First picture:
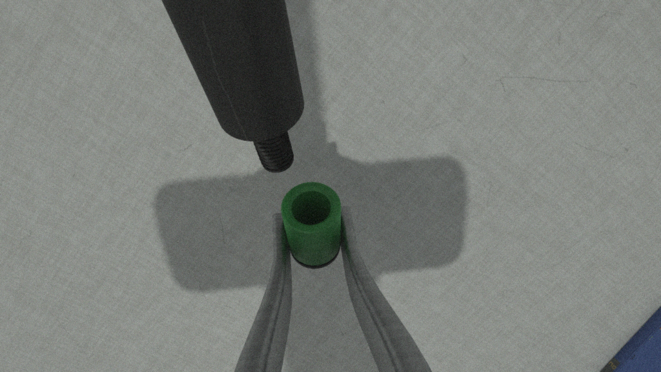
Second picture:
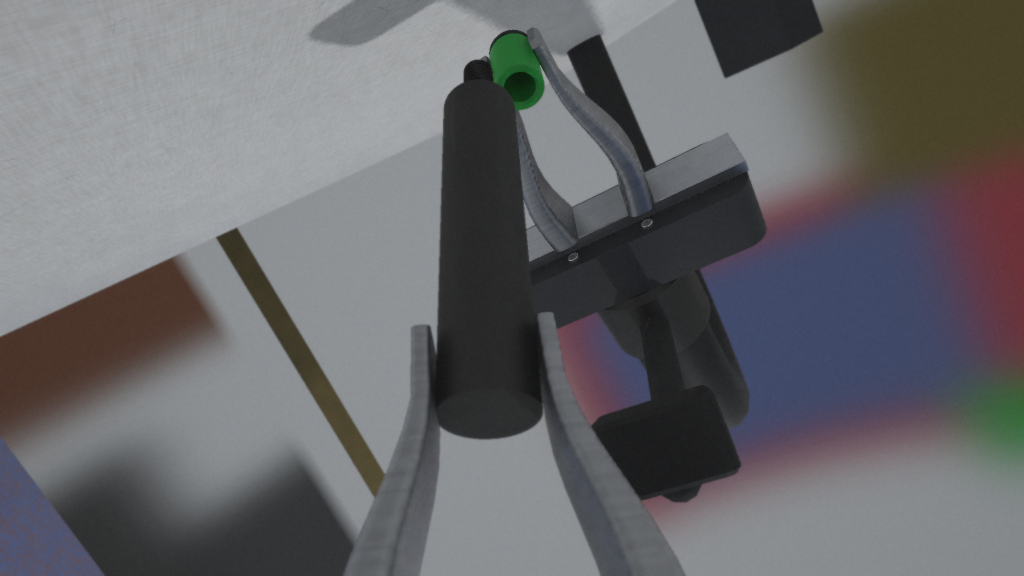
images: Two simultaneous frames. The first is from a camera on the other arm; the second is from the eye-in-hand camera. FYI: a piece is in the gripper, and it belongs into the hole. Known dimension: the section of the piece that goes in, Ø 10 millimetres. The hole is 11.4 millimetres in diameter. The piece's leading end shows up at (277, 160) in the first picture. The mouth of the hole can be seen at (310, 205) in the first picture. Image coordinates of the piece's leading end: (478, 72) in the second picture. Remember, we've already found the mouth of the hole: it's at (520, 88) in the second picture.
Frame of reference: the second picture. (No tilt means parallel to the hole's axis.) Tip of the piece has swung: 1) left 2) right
2
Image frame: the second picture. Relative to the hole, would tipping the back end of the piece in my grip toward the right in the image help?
Yes
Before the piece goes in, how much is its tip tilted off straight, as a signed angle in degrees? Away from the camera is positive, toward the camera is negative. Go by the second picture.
-2°
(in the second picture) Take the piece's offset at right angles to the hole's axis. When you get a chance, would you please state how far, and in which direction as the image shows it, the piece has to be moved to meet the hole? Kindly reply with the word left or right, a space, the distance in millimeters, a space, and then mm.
right 12.9 mm
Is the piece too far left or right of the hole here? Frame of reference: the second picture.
left
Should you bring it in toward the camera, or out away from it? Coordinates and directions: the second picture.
Out away from it
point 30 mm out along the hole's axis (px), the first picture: (303, 135)
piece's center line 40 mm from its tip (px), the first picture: (241, 46)
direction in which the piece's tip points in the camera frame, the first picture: [0.08, 0.53, 0.84]
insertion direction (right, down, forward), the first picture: [0.01, 0.55, 0.84]
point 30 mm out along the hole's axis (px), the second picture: (531, 139)
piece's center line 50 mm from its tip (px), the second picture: (481, 171)
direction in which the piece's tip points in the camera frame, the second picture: [-0.05, -0.78, 0.63]
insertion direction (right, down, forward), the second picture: [-0.11, -0.75, 0.65]
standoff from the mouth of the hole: 3.8 mm
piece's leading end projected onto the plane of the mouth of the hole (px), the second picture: (477, 66)
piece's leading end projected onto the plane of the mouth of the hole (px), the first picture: (279, 167)
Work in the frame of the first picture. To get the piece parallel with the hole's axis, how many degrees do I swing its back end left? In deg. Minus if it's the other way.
-4
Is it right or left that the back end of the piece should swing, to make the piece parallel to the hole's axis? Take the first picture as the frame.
right
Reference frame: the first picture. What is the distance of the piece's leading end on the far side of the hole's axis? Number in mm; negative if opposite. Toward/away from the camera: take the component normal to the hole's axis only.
+15.2
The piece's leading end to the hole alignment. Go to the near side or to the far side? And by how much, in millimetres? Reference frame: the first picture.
near side, 15.2 mm
